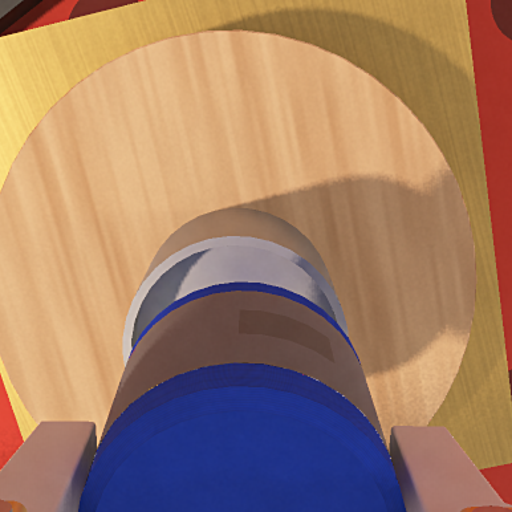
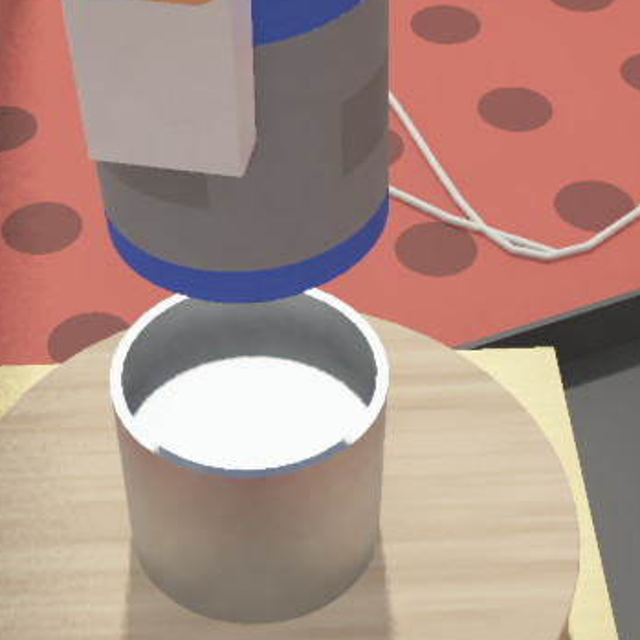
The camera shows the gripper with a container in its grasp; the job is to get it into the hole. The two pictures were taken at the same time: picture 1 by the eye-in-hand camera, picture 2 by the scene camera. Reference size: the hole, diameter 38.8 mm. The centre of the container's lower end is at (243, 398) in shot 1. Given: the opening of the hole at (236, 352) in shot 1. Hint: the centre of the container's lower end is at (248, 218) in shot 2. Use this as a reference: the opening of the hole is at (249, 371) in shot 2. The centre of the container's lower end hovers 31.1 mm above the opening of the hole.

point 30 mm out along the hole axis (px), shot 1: (233, 404)
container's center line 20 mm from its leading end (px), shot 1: (243, 450)
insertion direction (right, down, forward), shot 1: [0.00, -0.42, 0.91]
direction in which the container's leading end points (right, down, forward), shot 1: [0.00, -0.46, 0.89]
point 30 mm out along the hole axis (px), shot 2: (242, 216)
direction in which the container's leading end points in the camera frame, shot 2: [0.06, 0.65, 0.75]
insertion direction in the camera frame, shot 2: [0.01, 0.65, 0.76]
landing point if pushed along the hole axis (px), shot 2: (255, 380)
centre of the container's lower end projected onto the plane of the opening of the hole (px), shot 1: (244, 345)
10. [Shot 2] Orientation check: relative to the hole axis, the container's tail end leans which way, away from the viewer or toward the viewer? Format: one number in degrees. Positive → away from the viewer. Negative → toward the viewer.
1
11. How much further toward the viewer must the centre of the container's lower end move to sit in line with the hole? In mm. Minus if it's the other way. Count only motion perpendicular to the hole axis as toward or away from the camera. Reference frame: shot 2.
-2
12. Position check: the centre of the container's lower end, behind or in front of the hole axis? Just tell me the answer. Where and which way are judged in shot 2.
in front
